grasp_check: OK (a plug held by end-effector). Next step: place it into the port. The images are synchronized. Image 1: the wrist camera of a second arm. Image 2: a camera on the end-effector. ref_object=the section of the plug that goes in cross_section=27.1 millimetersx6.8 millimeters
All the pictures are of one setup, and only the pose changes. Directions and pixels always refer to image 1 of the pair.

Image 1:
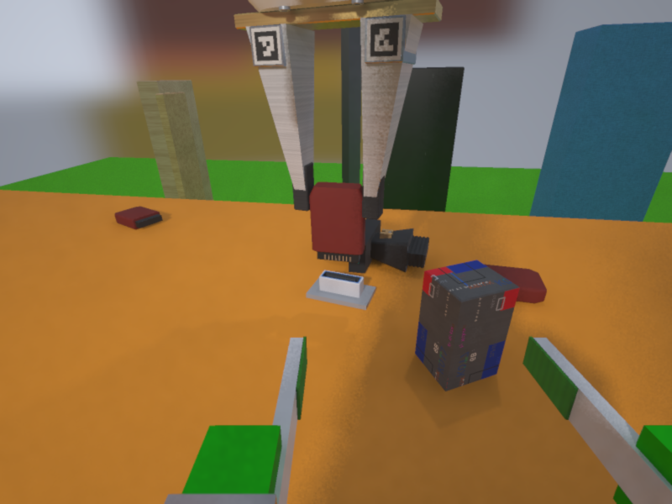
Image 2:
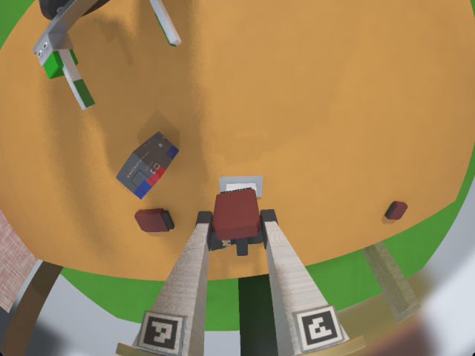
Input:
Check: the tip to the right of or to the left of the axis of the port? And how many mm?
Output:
1.6 mm left

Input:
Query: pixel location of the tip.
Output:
(338, 258)

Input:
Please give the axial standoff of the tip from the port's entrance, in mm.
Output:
25.4

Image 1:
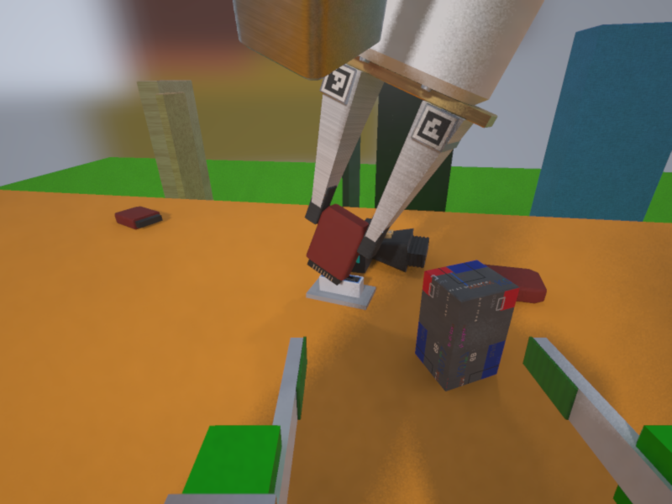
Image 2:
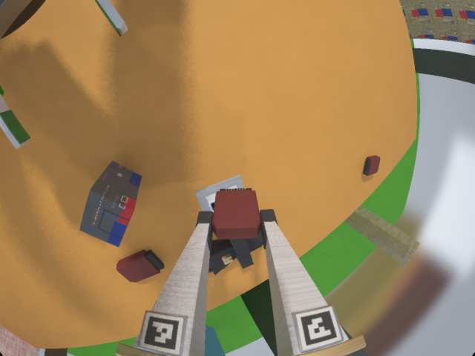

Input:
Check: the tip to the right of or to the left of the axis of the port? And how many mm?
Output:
12.3 mm left

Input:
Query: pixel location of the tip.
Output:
(324, 273)

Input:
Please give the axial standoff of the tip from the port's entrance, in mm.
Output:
6.6

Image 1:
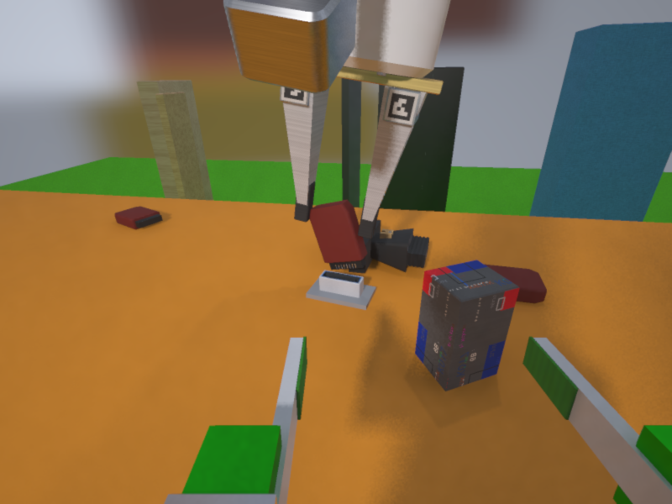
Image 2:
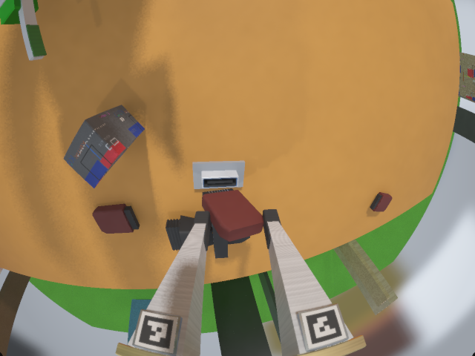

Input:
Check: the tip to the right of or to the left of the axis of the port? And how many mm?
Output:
5.3 mm right

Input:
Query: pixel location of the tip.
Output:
(348, 266)

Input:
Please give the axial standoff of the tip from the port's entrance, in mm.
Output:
4.8

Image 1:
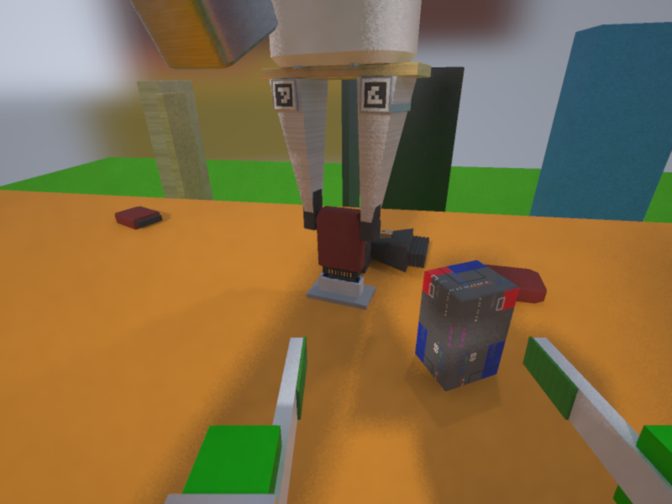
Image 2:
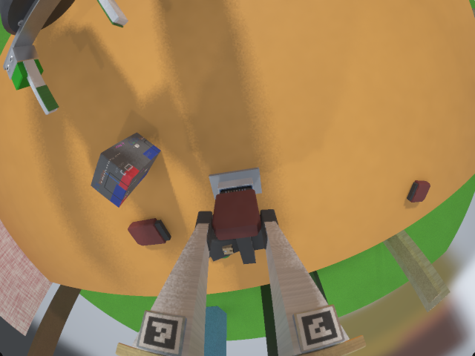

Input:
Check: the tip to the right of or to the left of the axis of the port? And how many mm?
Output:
0.2 mm right

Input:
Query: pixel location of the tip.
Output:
(341, 273)

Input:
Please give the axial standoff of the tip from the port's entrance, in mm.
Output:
2.6

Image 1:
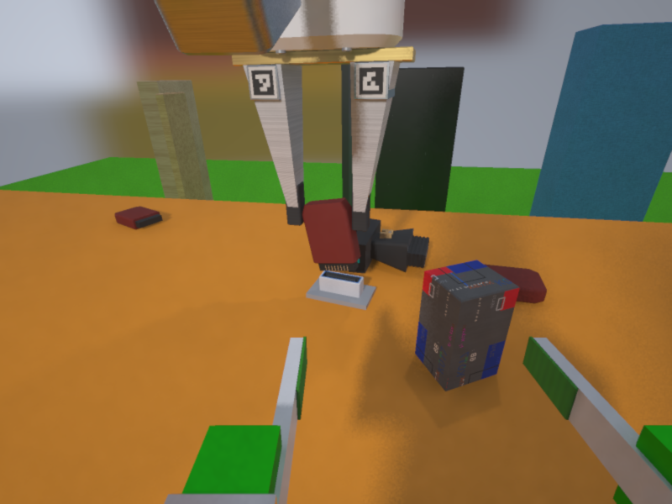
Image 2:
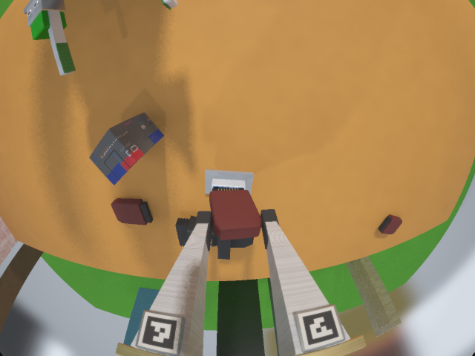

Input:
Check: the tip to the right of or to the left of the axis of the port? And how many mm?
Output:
1.6 mm left

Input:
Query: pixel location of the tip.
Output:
(339, 268)

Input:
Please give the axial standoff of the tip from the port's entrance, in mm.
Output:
10.3

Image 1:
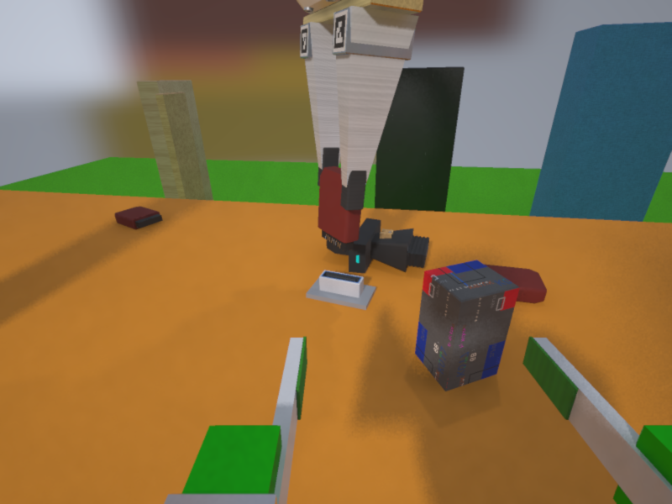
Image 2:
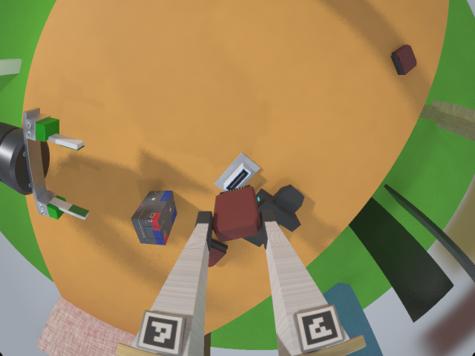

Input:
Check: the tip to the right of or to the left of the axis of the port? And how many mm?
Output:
3.0 mm left

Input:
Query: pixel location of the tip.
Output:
(336, 243)

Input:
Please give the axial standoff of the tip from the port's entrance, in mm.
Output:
29.2
